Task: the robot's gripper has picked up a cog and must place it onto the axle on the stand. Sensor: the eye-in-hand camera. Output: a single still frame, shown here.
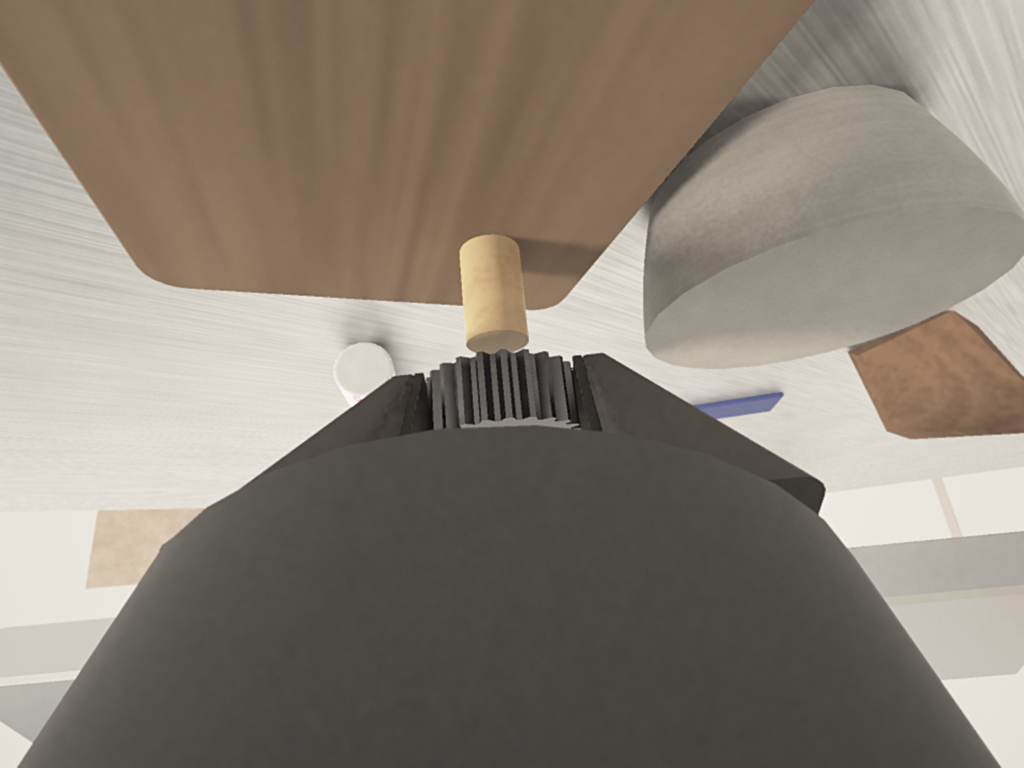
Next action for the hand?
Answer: It's lined up and straight, so guide it straight on.
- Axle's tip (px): [497, 343]
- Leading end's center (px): [499, 376]
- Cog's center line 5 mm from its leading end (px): [502, 404]
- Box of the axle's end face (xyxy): [466, 329, 529, 355]
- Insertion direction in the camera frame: [-0.09, -0.95, 0.31]
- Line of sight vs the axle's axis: 67 degrees
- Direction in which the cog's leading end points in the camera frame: [-0.09, -0.95, 0.31]
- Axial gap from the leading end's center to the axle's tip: 6.4 mm
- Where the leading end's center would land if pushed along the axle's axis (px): [496, 343]
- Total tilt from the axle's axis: 0 degrees
